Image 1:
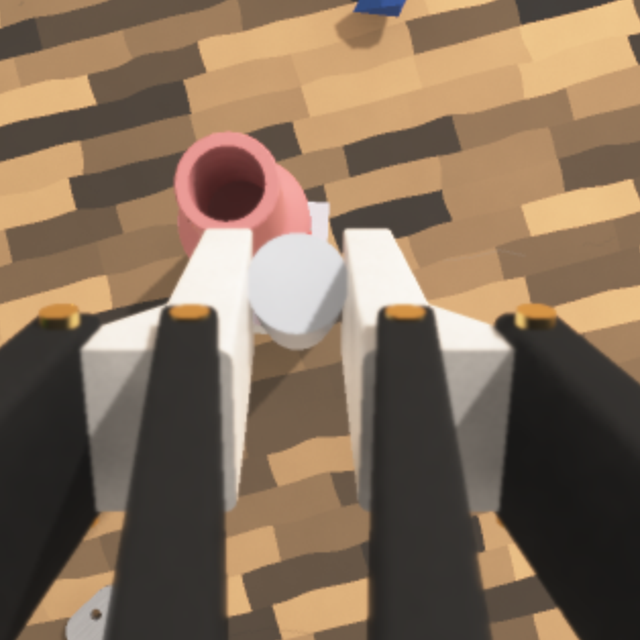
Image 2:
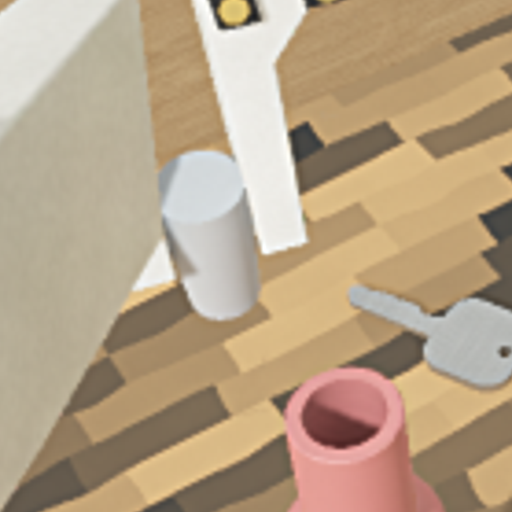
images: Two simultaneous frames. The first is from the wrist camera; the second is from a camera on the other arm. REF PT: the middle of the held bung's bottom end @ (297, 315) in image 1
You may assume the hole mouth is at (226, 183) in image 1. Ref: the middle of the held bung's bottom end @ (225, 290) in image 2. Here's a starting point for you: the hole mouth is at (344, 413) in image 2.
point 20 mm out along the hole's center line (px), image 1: (214, 157)
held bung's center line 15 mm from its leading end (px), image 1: (297, 300)
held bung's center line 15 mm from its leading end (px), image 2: (212, 240)
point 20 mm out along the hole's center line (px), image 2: (332, 341)
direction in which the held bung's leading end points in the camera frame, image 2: [-0.03, 0.64, 0.77]
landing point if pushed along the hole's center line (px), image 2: (232, 323)
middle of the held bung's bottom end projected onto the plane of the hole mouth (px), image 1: (298, 319)

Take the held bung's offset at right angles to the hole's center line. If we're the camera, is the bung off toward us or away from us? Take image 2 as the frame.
away from us

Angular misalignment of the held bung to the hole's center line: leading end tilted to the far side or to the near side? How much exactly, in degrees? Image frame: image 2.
5 deg to the far side
